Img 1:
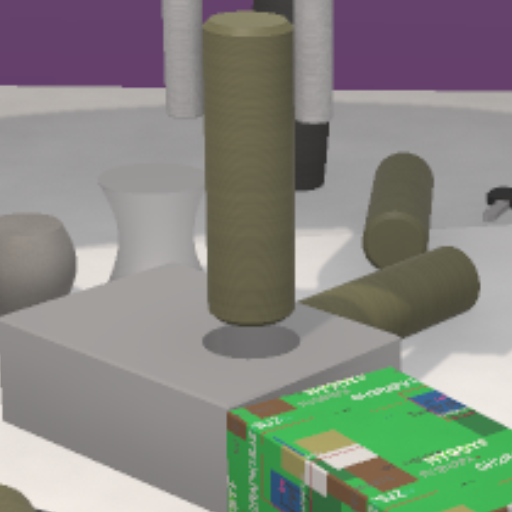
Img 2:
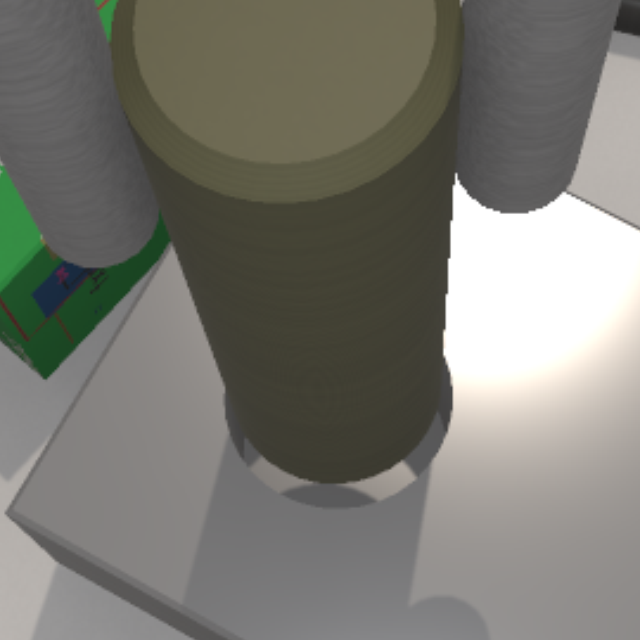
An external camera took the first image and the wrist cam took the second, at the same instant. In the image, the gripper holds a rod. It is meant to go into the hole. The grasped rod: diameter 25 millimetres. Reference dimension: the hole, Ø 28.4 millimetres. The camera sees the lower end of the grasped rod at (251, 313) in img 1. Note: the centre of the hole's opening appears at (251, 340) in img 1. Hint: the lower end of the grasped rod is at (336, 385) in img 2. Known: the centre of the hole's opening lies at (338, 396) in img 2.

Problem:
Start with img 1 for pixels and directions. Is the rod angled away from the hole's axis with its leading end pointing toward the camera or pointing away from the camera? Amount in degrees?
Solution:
0°

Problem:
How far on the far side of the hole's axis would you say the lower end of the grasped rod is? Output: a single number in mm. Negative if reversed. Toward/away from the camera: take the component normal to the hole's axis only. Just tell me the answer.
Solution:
+1

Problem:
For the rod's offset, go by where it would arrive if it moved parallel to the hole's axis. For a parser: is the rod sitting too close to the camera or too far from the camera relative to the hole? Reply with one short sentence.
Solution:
It is too far from the camera.
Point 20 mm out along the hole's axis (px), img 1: (250, 275)
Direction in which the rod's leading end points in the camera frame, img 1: [-0.04, 0.92, 0.38]
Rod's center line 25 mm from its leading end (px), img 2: (326, 315)
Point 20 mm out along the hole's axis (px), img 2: (331, 346)
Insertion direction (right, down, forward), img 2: [0.06, 0.21, 0.98]
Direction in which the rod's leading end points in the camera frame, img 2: [0.07, 0.21, 0.97]
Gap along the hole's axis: 8 mm
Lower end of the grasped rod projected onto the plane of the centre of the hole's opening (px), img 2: (338, 404)
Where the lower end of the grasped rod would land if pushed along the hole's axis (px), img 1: (252, 339)
